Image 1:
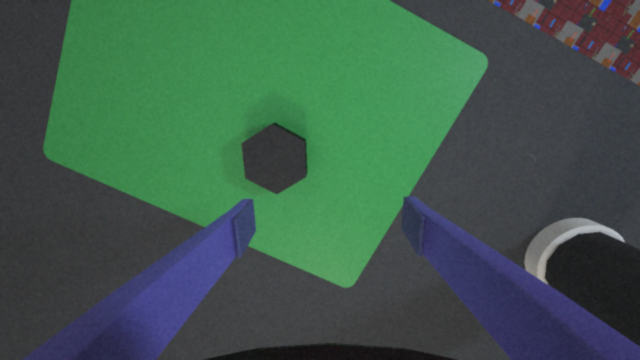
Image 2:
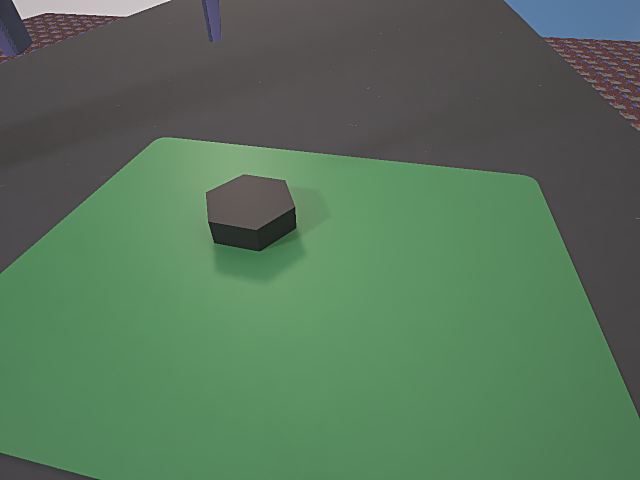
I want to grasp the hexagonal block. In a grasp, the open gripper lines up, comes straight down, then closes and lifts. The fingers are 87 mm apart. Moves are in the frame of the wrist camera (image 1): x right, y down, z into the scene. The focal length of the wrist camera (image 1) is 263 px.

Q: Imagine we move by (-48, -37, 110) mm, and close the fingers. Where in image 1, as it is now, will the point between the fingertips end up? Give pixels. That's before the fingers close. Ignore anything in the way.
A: (277, 162)

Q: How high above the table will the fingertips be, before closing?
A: 7 mm

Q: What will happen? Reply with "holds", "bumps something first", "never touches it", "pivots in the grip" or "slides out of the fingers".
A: holds

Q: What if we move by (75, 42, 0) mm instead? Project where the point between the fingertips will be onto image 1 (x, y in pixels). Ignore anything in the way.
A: (454, 285)

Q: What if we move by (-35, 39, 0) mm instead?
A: (269, 280)

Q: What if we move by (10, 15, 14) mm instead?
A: (342, 233)
